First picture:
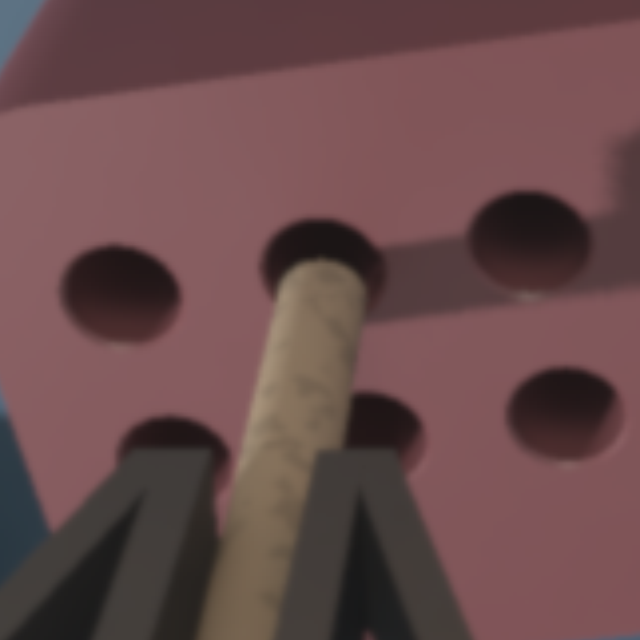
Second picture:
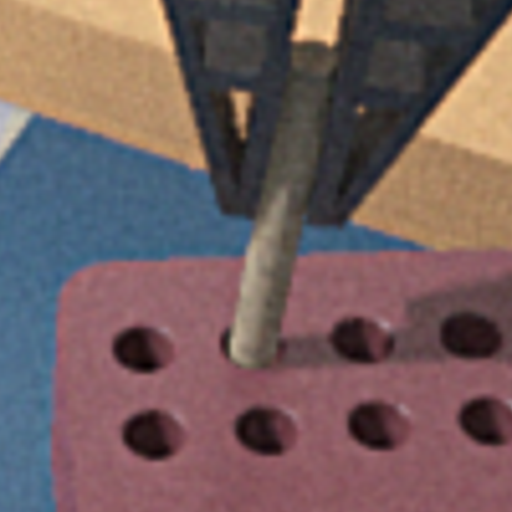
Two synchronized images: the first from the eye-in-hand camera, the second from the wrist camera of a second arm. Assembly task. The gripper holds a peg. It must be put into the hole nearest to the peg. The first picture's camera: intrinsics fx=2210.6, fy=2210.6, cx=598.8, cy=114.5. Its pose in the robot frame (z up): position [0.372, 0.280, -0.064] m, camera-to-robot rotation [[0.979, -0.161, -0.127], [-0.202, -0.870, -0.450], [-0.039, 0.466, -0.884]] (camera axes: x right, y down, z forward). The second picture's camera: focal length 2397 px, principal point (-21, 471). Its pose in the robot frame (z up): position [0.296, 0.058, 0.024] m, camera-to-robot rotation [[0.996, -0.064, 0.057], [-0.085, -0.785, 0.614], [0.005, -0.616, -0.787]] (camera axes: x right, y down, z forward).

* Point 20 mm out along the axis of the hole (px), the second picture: (272, 210)
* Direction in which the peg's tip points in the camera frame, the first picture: [0.00, -0.47, 0.88]
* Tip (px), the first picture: (323, 295)
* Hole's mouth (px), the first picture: (323, 272)
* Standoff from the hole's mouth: 0.2 mm
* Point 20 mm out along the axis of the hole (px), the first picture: (260, 496)
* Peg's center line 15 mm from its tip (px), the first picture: (290, 459)
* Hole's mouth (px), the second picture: (253, 343)
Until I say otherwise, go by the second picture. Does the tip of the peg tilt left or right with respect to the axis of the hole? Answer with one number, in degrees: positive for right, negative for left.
-2
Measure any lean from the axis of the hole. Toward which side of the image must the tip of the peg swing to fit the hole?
Right
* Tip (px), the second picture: (252, 352)
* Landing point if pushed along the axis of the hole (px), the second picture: (252, 353)
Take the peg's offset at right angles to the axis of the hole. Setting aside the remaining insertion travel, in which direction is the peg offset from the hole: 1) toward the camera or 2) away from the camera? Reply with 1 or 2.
1
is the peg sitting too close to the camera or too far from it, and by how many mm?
too close to the camera, 1.4 mm
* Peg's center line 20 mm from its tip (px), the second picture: (279, 220)
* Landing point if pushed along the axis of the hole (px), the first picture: (324, 293)
